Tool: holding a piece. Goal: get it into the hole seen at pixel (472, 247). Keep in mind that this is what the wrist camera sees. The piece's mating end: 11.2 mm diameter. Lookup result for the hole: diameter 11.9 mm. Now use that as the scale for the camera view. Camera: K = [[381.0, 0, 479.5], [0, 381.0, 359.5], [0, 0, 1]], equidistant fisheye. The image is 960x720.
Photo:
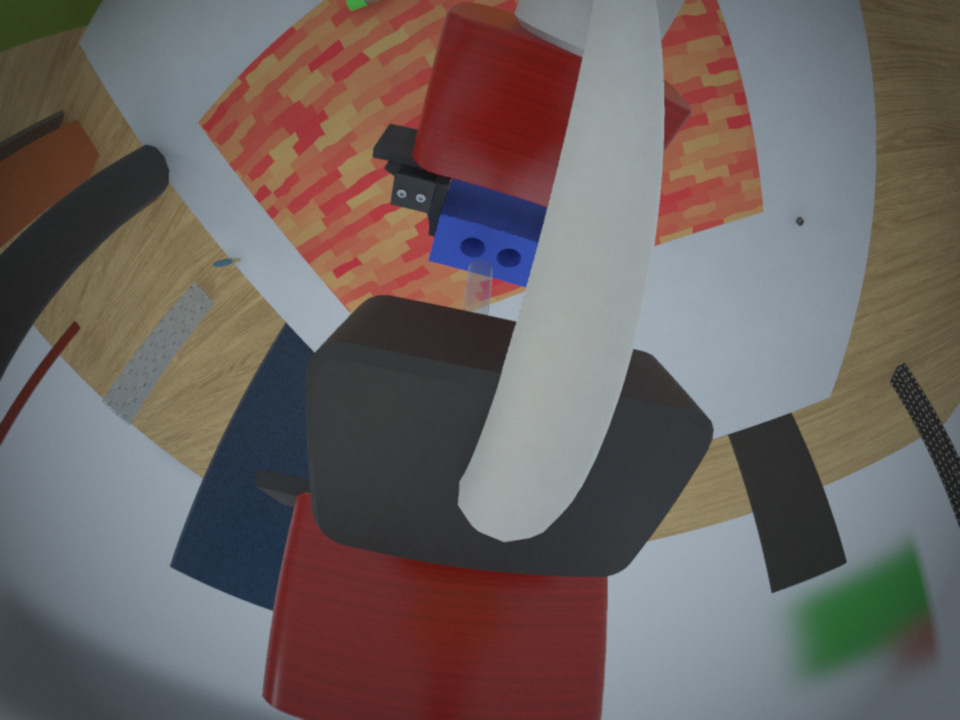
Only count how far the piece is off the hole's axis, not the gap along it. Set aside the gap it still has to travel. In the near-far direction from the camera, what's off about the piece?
It's too far from the camera.
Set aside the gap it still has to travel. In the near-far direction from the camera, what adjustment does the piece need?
Move it nearer the camera.
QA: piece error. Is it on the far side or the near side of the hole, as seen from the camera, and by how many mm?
Far side, 5.2 mm
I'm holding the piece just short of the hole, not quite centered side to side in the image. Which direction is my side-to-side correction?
Leftward.
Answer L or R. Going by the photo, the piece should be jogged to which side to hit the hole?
L
